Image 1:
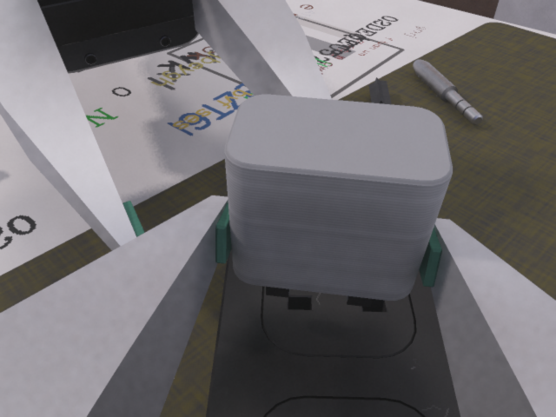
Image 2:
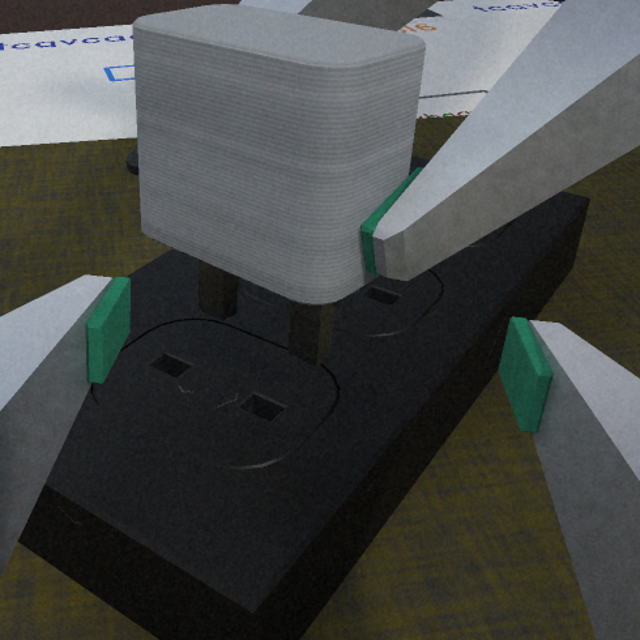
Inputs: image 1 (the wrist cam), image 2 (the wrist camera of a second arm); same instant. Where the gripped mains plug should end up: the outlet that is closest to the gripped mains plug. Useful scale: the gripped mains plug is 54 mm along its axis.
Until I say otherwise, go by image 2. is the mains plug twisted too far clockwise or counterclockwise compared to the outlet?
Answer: clockwise

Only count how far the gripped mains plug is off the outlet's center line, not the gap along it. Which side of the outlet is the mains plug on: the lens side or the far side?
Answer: the far side

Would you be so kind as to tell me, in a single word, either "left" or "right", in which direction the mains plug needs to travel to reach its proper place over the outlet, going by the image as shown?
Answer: left

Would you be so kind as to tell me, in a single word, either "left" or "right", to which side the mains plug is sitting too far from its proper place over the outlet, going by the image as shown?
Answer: right

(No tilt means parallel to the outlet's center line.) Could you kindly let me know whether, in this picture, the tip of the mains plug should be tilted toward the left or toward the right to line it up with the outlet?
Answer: The tip should be tilted toward the right.

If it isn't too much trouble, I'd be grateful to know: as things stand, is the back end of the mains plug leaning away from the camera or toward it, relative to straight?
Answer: Away
